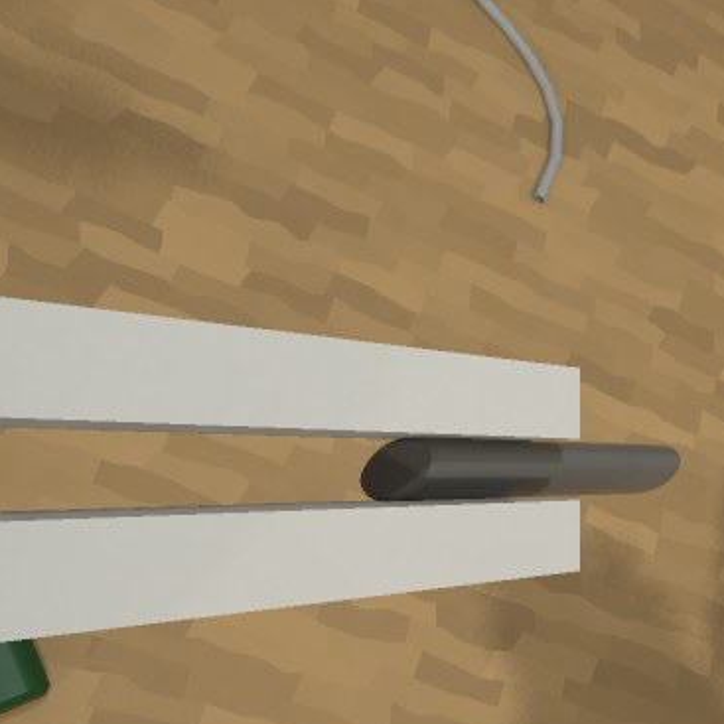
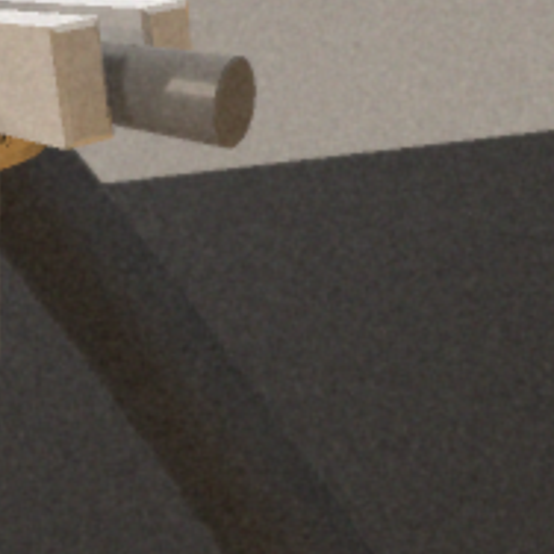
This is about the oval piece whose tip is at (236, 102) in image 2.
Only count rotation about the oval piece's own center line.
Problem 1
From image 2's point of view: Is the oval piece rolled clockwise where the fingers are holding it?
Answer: Yes

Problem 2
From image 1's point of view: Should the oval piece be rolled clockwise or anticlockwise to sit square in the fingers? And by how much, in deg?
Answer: Clockwise, 16°

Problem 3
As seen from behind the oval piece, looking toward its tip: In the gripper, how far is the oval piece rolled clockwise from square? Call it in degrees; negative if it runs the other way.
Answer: -16

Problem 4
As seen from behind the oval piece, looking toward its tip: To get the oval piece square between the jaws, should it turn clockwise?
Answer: Yes
